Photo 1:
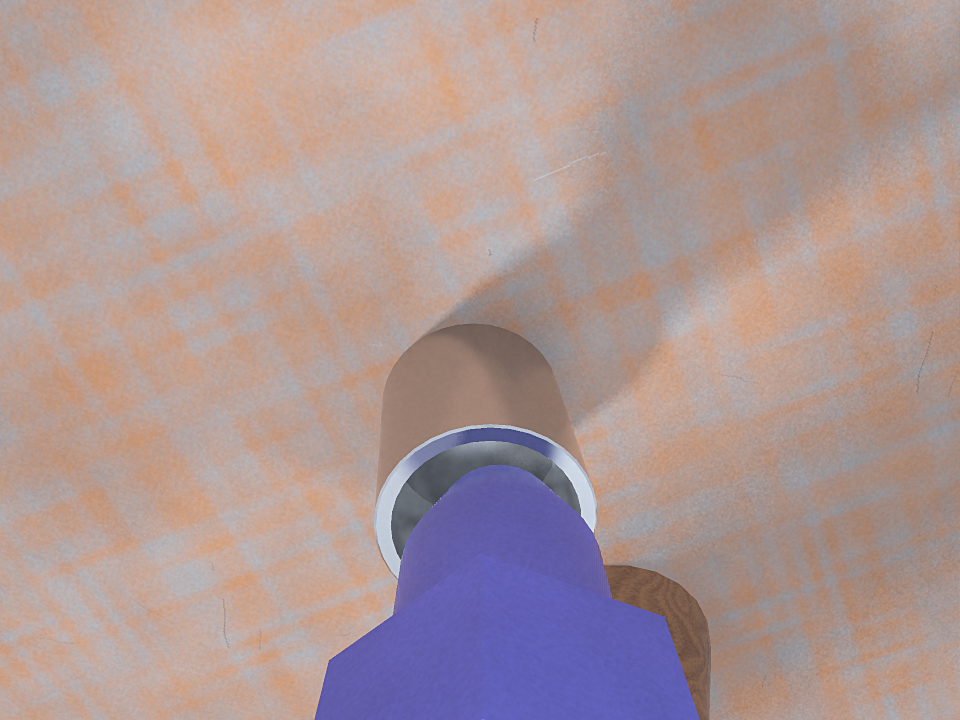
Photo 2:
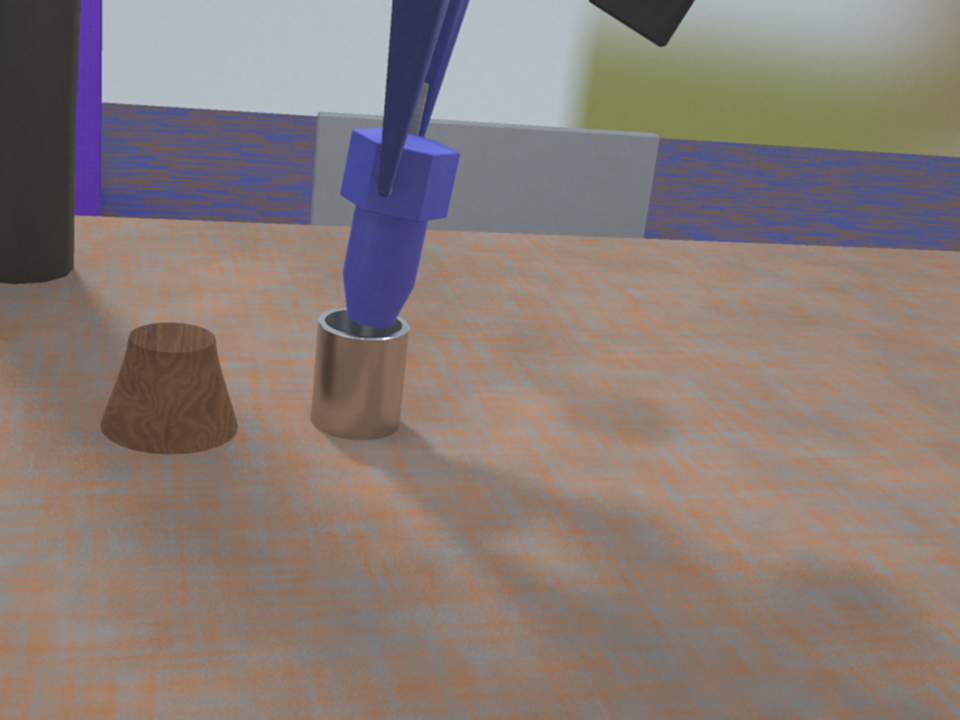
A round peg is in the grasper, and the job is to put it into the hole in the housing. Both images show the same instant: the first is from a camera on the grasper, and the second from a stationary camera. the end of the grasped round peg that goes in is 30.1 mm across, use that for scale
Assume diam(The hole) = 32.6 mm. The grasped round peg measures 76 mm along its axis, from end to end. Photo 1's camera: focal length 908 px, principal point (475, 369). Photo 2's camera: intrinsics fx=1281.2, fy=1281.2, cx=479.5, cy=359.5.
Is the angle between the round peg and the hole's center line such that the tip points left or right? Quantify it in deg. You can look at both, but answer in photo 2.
Left, 6°

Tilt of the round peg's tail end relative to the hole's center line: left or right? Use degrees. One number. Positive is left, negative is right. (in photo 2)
-6

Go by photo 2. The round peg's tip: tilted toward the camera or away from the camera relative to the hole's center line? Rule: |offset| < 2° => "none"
Toward

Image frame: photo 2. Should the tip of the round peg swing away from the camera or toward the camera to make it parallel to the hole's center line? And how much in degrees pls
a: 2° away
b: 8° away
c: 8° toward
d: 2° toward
a

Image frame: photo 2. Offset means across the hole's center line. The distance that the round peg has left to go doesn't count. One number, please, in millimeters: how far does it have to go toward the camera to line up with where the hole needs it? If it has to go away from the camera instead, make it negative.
-2.3 mm

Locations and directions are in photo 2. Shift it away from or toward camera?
Away
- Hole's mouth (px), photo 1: (486, 524)
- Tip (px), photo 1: (498, 517)
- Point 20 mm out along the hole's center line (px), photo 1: (496, 600)
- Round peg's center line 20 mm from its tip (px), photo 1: (501, 582)
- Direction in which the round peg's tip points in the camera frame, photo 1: [0.00, -0.32, 0.95]
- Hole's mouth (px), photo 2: (363, 322)
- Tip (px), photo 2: (370, 319)
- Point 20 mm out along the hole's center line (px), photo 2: (367, 277)
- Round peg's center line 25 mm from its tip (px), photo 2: (381, 262)
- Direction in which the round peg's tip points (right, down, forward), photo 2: [-0.22, 0.93, 0.30]
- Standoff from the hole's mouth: 2.4 mm
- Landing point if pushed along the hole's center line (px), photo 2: (369, 324)
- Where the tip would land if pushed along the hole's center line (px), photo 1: (497, 509)

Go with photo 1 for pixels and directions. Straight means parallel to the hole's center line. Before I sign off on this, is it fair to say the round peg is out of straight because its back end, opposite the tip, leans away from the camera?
No

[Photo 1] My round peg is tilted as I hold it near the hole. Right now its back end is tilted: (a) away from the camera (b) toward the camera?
b
